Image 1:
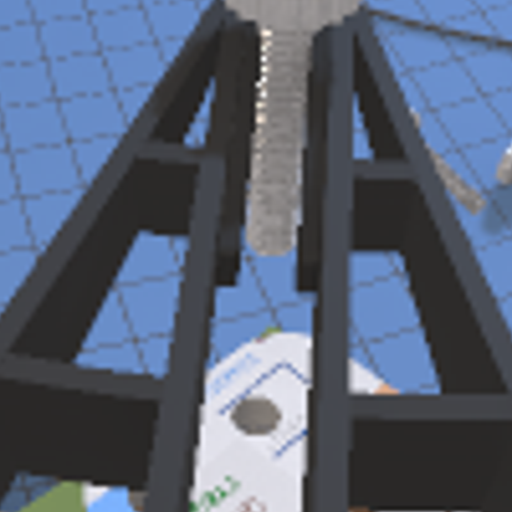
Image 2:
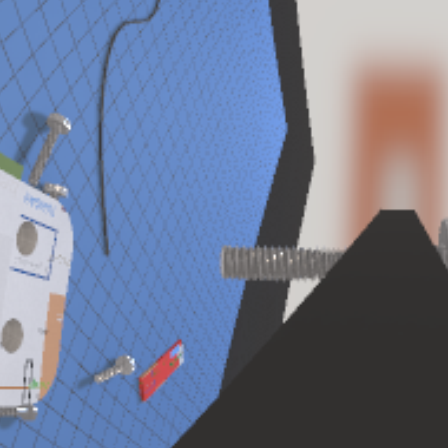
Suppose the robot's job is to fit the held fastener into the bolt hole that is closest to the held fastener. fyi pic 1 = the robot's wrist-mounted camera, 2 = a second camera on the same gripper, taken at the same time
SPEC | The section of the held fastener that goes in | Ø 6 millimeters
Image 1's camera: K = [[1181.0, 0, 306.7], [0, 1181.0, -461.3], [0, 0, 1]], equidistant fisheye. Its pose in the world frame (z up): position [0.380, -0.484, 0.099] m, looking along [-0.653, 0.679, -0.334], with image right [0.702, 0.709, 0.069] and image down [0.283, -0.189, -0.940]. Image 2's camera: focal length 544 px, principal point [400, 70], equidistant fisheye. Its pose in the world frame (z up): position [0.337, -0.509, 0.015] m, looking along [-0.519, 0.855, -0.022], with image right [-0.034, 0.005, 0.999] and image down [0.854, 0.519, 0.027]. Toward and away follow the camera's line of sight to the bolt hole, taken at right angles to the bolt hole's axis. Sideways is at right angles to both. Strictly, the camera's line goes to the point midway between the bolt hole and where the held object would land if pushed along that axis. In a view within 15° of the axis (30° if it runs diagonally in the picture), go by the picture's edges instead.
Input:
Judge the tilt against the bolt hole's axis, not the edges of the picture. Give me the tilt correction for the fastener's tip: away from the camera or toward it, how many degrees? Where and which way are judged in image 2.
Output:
Away from the camera, 5.2°
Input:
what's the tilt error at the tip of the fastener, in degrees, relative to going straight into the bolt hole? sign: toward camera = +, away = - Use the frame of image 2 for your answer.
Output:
+5.2°
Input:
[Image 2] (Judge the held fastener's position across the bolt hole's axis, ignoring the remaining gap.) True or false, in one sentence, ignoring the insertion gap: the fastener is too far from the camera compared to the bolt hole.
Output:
True, it is too far from the camera.
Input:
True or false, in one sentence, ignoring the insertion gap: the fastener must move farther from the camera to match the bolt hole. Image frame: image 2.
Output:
False, it must not move farther from the camera.
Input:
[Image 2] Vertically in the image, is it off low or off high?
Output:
High
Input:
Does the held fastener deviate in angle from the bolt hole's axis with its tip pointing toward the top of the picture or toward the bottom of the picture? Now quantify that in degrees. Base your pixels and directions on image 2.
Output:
4.0 deg down
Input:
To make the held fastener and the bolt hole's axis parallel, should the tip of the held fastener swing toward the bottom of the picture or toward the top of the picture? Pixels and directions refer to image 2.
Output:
up
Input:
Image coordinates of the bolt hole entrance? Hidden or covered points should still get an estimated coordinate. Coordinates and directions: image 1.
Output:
[256, 416]
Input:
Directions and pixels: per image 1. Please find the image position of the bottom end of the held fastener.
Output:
[271, 239]
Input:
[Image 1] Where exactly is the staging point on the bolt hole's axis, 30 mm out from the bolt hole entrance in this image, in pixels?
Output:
[266, 305]
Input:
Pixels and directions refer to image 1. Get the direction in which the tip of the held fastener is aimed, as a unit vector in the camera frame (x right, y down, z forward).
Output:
[-0.07, 0.97, 0.22]
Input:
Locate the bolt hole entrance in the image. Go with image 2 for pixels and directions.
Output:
[27, 238]
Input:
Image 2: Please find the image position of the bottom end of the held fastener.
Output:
[223, 262]
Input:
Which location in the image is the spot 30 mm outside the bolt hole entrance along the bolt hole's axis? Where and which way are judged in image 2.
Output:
[162, 263]
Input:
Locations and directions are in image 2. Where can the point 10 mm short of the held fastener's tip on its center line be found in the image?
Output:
[282, 263]
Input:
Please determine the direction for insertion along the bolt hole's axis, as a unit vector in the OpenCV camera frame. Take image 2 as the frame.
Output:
[-1.00, -0.03, 0.02]
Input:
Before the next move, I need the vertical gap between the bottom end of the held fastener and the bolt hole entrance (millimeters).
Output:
40
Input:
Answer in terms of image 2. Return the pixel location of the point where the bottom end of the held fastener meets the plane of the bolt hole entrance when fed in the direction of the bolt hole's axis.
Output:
[35, 232]
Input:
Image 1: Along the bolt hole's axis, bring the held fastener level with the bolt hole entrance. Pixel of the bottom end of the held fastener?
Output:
[257, 399]
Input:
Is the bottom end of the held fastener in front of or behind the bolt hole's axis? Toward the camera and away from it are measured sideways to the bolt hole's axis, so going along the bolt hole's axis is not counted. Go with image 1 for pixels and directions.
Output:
behind
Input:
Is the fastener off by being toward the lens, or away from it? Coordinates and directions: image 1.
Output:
Away from the lens, 3 mm.
